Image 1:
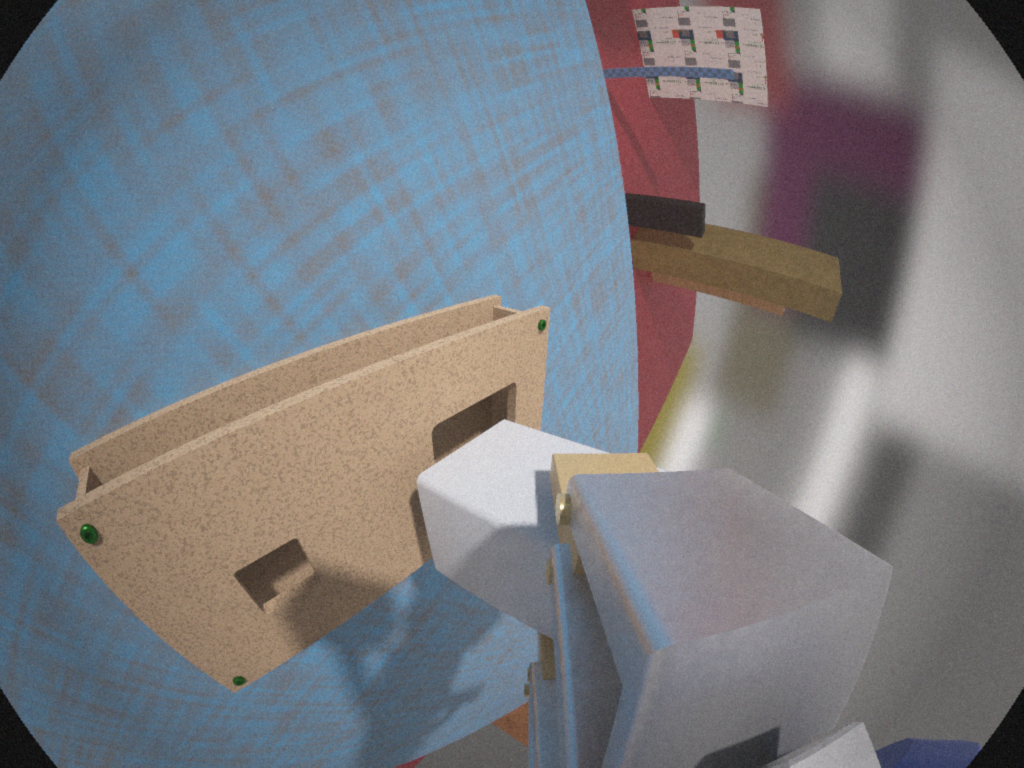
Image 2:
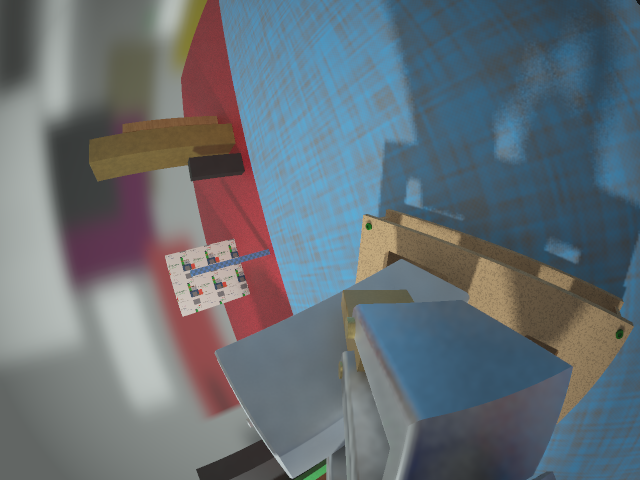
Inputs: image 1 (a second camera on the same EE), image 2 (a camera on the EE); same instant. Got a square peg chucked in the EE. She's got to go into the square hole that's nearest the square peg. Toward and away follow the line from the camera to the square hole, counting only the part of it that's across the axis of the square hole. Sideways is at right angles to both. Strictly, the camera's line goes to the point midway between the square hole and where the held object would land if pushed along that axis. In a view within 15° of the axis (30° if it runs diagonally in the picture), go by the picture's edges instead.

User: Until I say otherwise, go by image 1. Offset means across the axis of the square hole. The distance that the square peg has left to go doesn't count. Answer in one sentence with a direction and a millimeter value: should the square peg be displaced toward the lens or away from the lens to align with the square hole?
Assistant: It should be displaced 6.3 mm away from the lens.

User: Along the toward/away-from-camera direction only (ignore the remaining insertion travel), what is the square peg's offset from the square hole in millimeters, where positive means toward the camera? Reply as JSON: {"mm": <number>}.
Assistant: {"mm": 6.3}

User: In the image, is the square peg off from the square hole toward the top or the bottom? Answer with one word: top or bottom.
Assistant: bottom

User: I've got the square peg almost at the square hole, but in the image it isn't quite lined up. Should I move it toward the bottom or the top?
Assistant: top
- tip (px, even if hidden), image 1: (470, 495)
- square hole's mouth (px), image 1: (479, 451)
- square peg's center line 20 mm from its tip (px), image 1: (522, 520)
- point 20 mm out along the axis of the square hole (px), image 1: (525, 476)
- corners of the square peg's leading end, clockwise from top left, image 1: (415, 476), (504, 419), (507, 507), (436, 569)
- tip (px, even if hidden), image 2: (424, 307)
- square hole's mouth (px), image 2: (408, 294)
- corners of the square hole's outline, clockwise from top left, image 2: (385, 249), (449, 277), (428, 338), (375, 307)
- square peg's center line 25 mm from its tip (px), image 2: (393, 333)
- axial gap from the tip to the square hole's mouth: 9.8 mm
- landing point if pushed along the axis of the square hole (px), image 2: (433, 299)
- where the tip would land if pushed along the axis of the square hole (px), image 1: (448, 481)

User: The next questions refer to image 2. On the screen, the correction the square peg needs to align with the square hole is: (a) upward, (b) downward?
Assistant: (a) upward

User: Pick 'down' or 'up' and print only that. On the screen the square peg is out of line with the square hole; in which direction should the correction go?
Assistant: up

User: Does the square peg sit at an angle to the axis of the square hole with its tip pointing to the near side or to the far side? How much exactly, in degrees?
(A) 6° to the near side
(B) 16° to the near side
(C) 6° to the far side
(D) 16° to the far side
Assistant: A

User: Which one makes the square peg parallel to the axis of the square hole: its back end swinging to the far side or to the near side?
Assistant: near side
